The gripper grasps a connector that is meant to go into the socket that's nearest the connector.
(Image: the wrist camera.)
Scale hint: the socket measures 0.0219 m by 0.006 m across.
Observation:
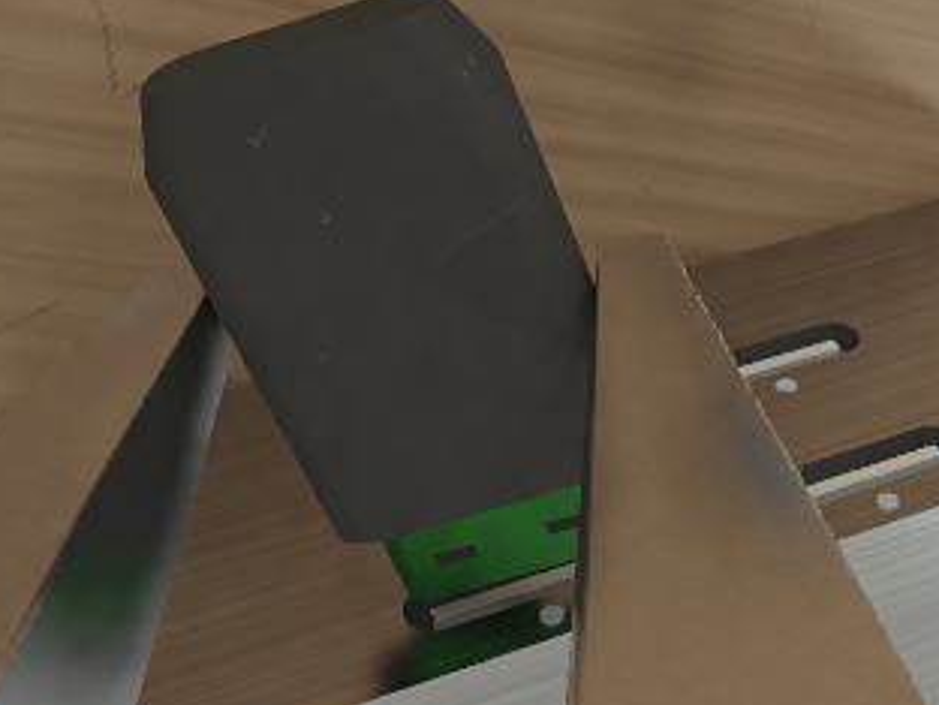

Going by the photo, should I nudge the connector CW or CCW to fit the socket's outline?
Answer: Nudge it 22° CCW.
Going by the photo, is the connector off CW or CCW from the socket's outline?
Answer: It's off 22° CW.
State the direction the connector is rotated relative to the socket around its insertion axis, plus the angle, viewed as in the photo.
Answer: clockwise, 22°
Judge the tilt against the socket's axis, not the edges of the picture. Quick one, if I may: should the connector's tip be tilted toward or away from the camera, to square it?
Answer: Away
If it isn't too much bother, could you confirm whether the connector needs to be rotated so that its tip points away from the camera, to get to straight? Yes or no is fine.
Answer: Yes
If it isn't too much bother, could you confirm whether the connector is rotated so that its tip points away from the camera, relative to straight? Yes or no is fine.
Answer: No
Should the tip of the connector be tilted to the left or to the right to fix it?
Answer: The tip should be tilted to the left.
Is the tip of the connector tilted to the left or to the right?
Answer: The tip is tilted to the right.
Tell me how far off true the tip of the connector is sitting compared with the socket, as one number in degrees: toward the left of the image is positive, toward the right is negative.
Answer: -14°
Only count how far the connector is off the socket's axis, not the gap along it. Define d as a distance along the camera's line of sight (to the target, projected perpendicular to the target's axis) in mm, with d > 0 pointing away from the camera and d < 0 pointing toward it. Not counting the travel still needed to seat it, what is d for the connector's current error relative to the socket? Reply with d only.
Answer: -2
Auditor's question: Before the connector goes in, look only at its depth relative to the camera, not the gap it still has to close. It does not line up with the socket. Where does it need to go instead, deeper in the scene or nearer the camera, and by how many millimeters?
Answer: Deeper in the scene, 2 mm
